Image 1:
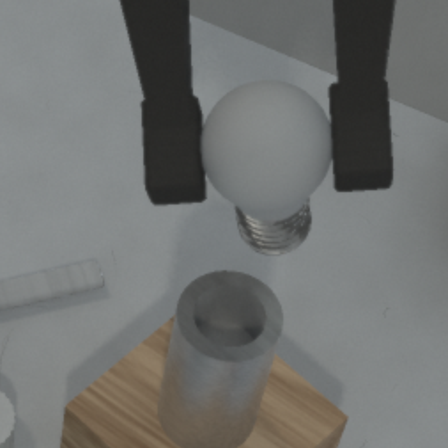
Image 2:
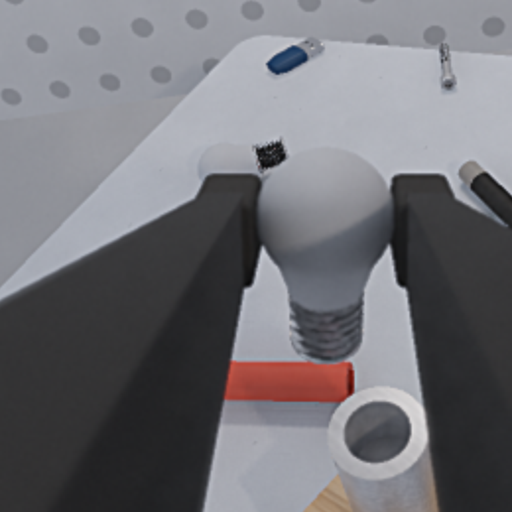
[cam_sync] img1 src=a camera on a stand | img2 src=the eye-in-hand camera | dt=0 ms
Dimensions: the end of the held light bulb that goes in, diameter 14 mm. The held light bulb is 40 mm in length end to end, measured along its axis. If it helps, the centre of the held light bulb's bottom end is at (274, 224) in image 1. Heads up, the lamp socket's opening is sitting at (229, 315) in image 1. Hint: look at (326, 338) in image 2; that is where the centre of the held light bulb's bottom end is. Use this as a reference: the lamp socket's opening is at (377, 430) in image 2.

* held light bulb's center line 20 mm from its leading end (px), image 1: (268, 171)
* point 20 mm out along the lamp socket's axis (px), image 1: (242, 262)
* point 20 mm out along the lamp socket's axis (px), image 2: (360, 374)
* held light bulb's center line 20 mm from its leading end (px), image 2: (325, 256)
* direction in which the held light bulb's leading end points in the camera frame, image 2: [0.00, 0.85, 0.53]
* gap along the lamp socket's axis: 32.7 mm
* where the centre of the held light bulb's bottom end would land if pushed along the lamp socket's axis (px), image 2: (357, 434)
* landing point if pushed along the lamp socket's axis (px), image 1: (250, 314)
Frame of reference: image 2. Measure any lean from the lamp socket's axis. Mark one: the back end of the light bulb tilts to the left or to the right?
right
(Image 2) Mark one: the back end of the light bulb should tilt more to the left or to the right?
left
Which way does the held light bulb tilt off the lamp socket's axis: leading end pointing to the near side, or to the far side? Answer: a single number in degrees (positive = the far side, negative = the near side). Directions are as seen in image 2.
-2.4
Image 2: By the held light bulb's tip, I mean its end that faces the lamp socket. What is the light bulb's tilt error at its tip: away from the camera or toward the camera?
The tip is off by 2.4° toward the camera.
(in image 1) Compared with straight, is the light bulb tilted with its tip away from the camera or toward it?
It's tilted with its tip away from the camera.
